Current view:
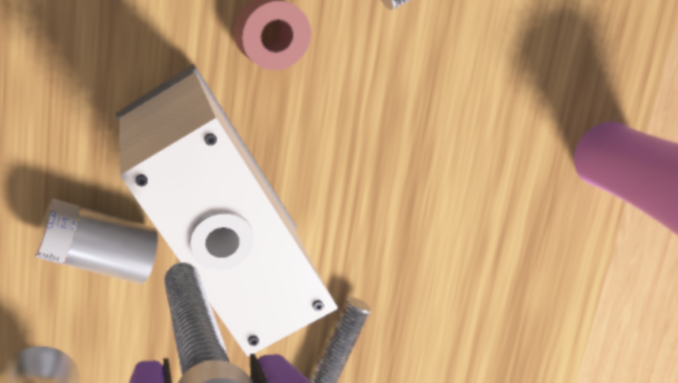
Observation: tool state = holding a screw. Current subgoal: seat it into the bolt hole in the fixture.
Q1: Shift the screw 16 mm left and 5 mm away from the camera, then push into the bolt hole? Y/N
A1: No. That move goes the wrong way. Tilt the screw's tail end 3.1° left and 11.4° away from the camera, pivoting on its tip. Move the screw 16 mm right and 5 mm away from the camera. Then slide it straight in.
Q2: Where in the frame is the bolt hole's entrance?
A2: [222, 242]
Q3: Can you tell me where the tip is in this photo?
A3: [181, 278]
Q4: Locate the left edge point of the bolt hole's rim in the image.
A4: [205, 246]
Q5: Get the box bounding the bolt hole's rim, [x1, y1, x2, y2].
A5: [204, 226, 239, 258]
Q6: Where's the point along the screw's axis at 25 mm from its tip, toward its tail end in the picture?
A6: [191, 315]
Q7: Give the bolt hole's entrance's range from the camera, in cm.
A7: 22.9 cm
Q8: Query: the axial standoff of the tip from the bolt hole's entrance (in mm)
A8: 24
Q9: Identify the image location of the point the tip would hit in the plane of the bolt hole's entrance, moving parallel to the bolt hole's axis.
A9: [175, 239]
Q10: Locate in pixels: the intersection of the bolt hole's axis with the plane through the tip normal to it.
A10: [234, 282]
